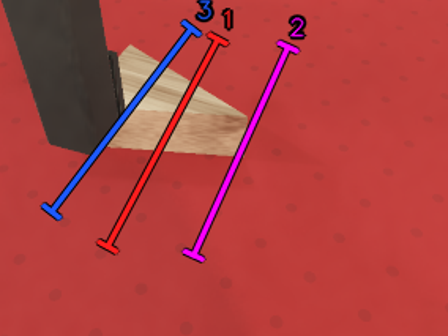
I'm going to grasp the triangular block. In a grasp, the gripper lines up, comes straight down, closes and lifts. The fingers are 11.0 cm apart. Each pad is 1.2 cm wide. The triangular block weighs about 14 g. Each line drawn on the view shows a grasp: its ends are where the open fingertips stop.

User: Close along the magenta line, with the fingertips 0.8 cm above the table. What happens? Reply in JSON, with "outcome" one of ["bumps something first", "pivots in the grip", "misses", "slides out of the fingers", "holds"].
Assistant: {"outcome": "holds"}
